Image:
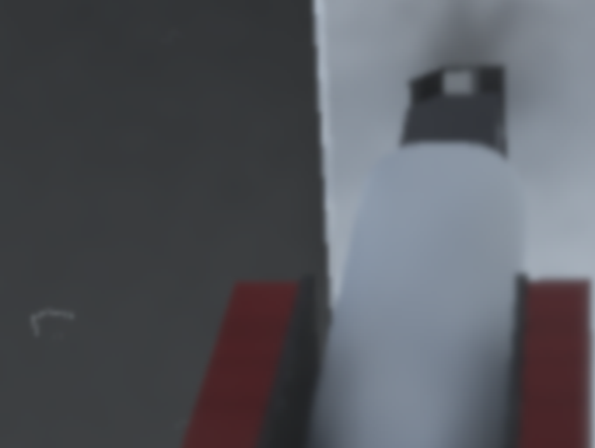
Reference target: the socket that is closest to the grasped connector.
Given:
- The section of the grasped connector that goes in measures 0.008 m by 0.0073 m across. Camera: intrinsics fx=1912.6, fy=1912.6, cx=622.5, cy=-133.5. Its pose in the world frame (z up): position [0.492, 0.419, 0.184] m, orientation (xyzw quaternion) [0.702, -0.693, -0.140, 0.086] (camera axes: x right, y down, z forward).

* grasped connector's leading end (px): [454, 138]
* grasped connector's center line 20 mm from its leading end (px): [437, 271]
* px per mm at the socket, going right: 12.5
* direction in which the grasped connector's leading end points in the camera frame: [-0.02, -0.32, 0.95]
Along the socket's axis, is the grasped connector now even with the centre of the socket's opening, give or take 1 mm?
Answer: no
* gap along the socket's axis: 5 mm
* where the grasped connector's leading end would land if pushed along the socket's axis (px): [458, 111]
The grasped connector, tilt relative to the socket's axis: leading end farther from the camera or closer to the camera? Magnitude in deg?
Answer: 0 degrees
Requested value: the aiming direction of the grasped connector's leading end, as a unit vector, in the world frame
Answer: [0.00, 0.10, -0.99]
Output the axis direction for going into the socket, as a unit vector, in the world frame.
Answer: [0.00, 0.10, -1.00]
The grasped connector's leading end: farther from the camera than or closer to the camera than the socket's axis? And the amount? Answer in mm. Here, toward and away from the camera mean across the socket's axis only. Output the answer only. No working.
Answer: 0 mm
